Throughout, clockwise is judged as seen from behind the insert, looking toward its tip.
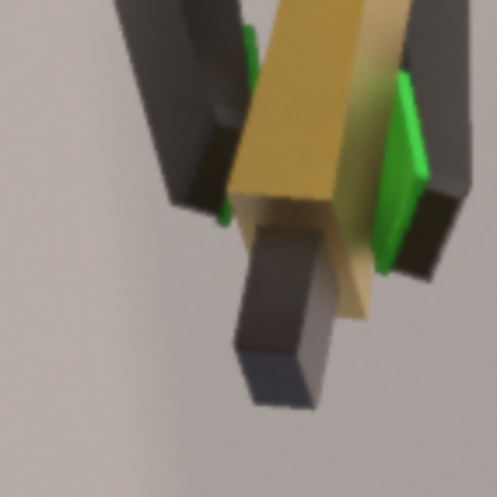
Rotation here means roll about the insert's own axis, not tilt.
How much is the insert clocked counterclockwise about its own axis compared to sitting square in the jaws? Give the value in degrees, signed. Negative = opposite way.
-27

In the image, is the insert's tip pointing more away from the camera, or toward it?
Toward

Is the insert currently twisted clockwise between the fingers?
Yes
